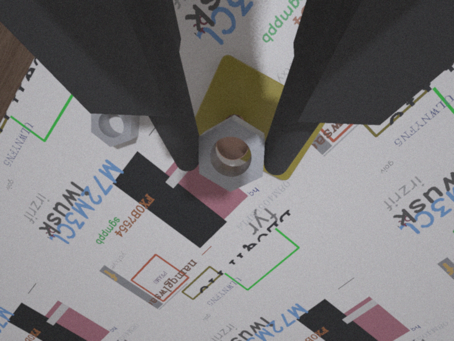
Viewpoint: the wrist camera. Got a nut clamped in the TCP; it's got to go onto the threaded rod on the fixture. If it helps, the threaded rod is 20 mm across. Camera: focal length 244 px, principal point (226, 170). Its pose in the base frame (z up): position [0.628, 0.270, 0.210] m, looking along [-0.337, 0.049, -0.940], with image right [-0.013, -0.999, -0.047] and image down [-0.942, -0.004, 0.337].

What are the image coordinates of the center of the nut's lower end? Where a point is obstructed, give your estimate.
(233, 148)

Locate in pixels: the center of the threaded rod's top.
(232, 144)

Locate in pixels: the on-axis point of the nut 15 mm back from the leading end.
(231, 156)

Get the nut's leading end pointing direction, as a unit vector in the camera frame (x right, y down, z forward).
[0.12, -0.32, 0.94]

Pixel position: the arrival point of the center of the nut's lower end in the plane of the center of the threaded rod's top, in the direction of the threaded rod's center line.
(234, 146)

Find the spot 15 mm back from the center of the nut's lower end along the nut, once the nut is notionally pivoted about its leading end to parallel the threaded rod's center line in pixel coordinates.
(233, 156)

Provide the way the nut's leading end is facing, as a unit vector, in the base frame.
[-0.01, -0.07, -1.00]

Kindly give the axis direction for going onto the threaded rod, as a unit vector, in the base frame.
[0.00, 0.00, -1.00]

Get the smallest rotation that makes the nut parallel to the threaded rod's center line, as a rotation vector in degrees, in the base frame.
[4, -1, 0]

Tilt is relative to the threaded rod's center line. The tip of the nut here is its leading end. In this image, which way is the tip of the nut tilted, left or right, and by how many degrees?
Right, 4 degrees

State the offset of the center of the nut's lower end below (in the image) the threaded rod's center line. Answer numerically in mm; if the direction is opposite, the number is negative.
0.9

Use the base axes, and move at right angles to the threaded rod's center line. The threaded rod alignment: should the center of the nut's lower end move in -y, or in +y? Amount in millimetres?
+y, 0.9 mm
